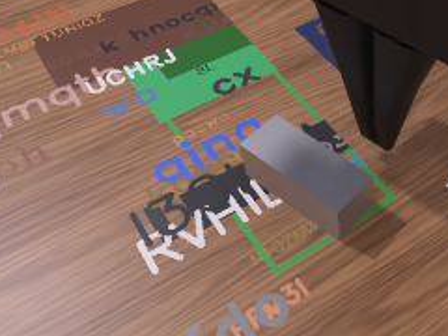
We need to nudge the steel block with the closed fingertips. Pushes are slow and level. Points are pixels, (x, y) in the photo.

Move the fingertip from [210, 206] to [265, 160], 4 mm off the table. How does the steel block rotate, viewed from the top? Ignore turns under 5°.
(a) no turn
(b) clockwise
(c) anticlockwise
b
